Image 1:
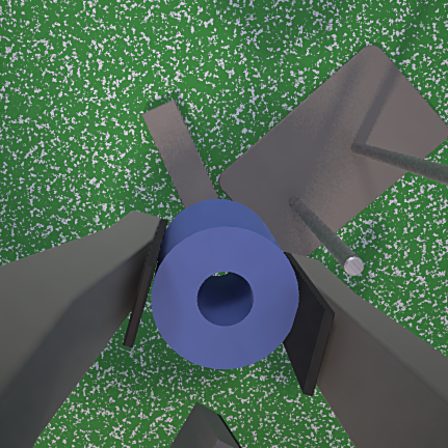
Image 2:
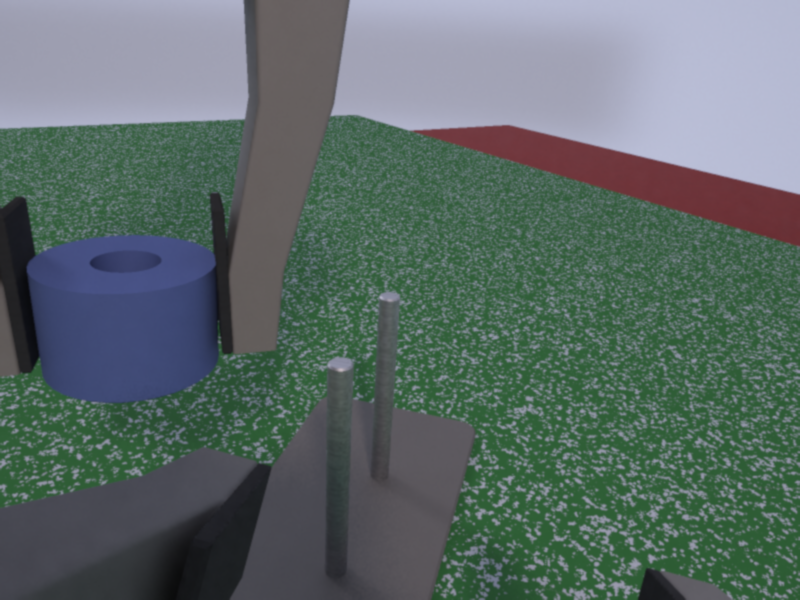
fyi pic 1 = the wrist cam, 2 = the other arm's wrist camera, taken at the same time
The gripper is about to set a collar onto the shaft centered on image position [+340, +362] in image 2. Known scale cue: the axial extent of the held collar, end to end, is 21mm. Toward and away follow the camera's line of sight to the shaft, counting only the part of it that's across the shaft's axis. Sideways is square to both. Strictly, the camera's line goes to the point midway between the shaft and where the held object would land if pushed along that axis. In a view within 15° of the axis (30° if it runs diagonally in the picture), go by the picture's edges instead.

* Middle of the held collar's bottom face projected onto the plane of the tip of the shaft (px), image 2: [139, 393]
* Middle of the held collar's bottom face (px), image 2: [134, 360]

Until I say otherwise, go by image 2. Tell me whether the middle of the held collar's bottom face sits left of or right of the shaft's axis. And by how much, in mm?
Left, 43.3 mm

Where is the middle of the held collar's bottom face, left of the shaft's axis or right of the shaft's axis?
Left

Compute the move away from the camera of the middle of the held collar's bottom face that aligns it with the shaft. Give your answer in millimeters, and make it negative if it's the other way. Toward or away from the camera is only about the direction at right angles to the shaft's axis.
6.7

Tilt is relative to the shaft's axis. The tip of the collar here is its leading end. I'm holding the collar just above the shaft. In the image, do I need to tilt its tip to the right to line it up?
Yes

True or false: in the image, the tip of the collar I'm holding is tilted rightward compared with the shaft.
False
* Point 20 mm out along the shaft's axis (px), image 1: [392, 308]
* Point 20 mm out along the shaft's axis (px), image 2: [342, 284]
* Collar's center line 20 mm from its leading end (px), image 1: [224, 295]
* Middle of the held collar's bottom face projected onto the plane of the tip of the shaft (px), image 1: [215, 242]

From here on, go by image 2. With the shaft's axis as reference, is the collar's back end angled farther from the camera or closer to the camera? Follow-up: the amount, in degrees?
Farther, 1°
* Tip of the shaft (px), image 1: [354, 267]
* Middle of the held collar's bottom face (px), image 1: [217, 254]

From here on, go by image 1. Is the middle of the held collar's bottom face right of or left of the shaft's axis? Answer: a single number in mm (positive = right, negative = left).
-34.4

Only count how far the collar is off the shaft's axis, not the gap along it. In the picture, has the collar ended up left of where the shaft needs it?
Yes
